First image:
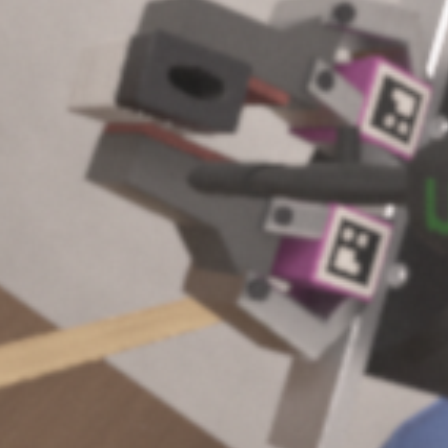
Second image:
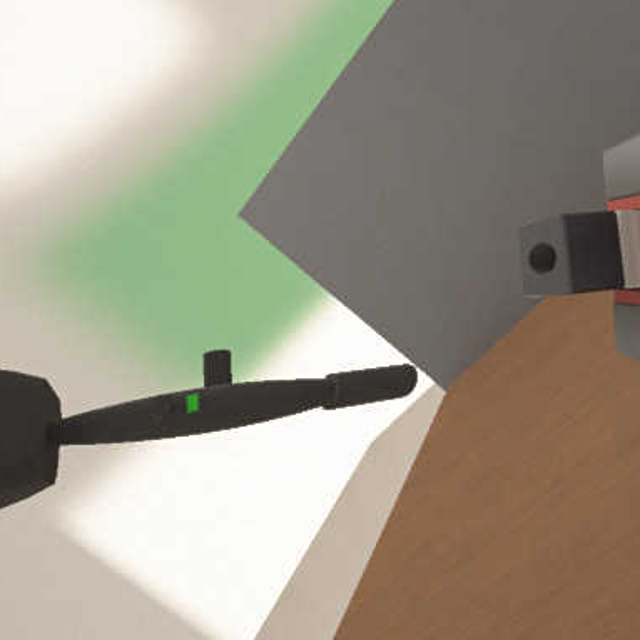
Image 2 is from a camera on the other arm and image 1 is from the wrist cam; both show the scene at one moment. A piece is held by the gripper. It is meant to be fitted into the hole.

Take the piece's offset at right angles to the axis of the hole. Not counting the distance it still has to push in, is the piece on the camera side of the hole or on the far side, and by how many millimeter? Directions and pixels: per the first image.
On the camera side, 10.3 mm.
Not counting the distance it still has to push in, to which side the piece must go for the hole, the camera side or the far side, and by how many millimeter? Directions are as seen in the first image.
To the far side, 10.3 mm.
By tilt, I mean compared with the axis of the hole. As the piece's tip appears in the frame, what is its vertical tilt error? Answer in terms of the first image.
Tip tilted up
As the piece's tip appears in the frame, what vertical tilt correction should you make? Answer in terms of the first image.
Tip tilted down
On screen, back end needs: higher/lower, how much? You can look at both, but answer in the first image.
Higher, 2°
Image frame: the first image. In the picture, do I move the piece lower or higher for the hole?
Move it higher in the picture.
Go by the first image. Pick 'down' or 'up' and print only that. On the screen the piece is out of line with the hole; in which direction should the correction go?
up
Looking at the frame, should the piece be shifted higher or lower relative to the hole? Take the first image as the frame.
Higher
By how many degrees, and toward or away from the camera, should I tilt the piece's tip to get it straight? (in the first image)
12 degrees, away from the camera.
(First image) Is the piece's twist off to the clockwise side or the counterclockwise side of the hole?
counterclockwise
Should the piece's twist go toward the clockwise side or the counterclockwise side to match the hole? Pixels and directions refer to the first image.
clockwise
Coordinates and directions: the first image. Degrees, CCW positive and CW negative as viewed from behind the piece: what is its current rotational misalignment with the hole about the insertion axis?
17°
